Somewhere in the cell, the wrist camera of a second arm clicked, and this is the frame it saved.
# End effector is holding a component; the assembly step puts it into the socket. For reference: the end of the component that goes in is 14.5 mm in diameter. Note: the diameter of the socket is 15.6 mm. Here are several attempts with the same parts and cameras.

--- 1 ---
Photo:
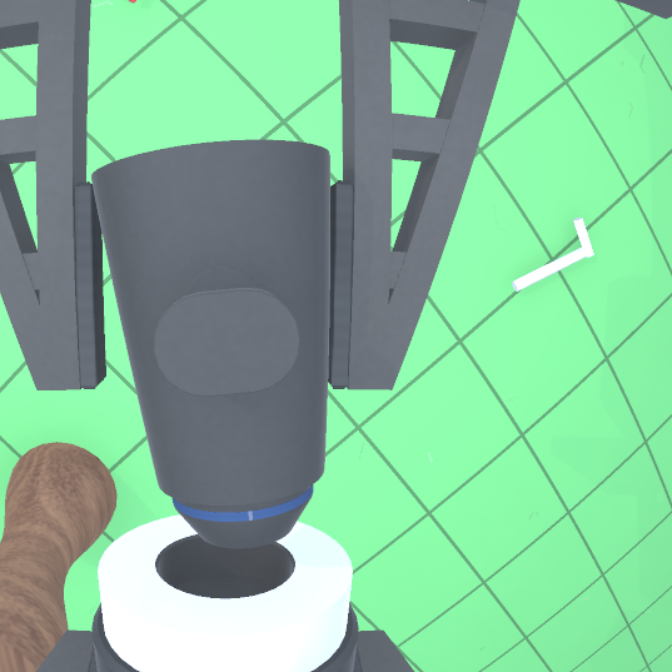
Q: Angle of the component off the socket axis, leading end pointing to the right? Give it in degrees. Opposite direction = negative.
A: +5.6
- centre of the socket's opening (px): (225,561)
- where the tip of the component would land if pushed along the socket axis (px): (245,579)
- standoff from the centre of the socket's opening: 0.0064 m

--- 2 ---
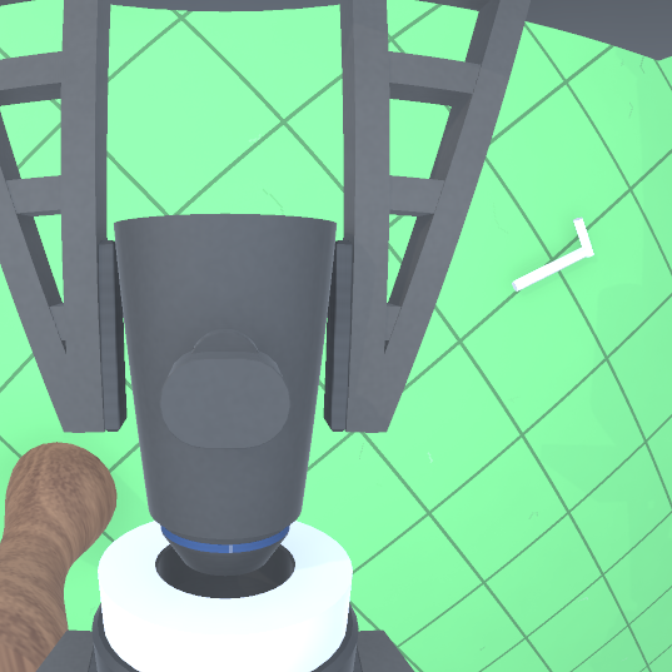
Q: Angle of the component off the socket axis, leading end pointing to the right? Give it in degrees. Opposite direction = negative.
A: 0.0
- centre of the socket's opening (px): (225,561)
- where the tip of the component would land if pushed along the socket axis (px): (225,561)
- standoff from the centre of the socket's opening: 0.0009 m

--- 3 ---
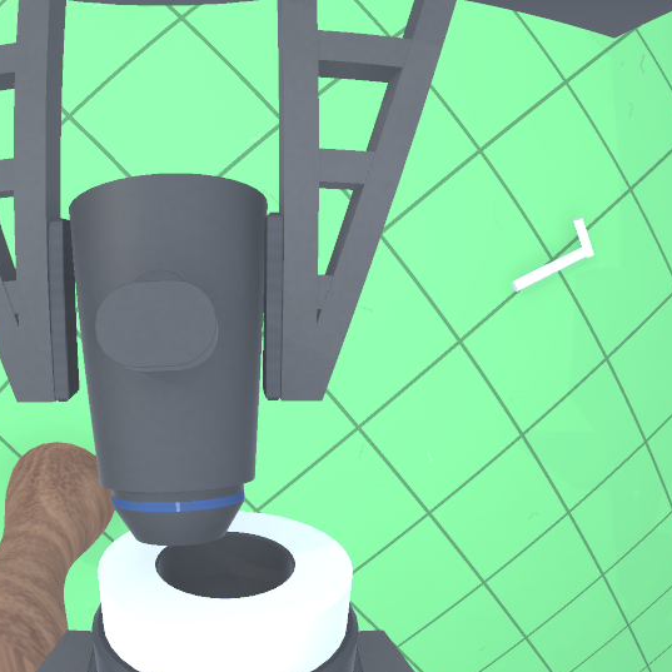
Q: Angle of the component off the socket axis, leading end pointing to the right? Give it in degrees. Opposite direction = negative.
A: +1.6
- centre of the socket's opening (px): (225,561)
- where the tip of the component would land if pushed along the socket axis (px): (181,566)
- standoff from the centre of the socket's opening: 0.0040 m

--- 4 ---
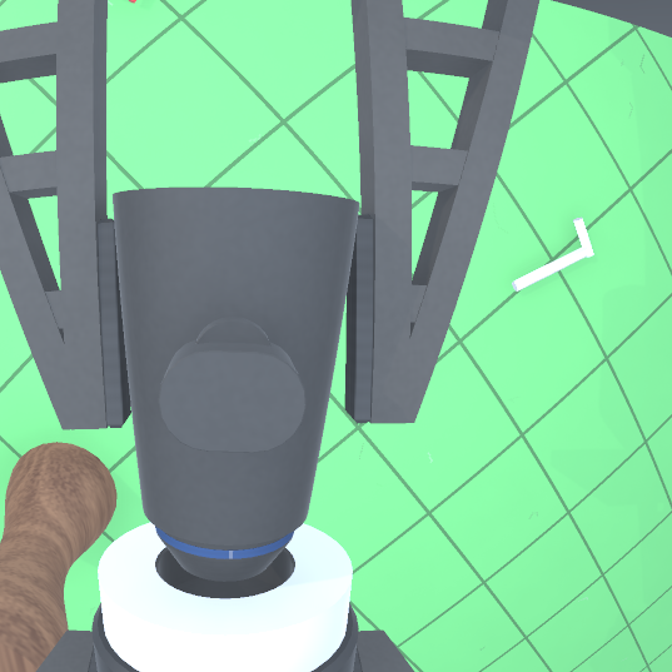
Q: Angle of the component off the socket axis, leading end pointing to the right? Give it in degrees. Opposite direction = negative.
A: -1.8
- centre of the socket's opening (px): (225,561)
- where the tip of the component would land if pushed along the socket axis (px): (223,580)
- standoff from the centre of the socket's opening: 0.0030 m

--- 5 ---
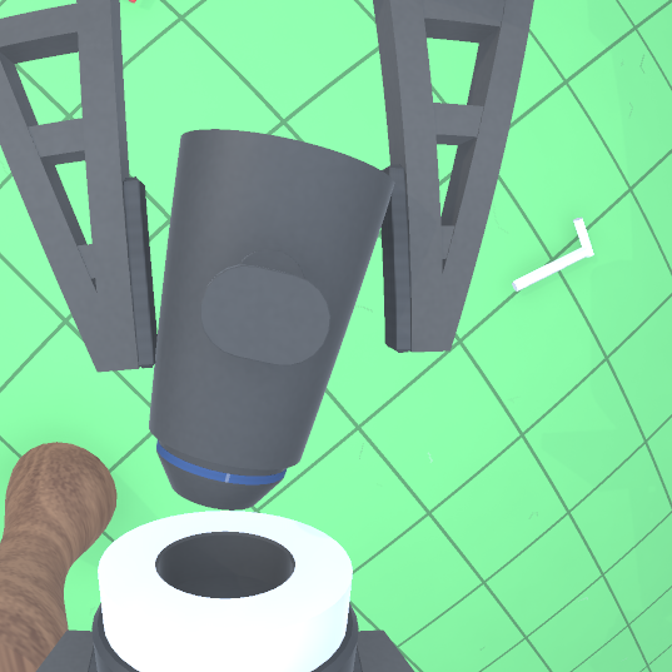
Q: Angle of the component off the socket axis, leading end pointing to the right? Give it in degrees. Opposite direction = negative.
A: -12.0
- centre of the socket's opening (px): (225,561)
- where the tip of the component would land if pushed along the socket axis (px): (214,556)
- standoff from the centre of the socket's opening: 0.0084 m

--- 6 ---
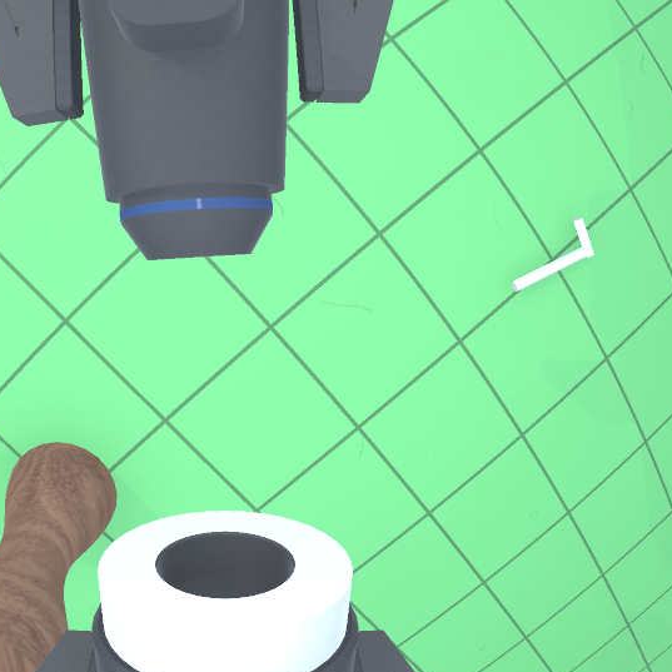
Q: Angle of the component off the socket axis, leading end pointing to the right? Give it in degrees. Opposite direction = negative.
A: +3.2
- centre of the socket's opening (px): (225,561)
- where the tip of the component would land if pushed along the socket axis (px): (202,574)
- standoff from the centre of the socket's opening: 0.0341 m
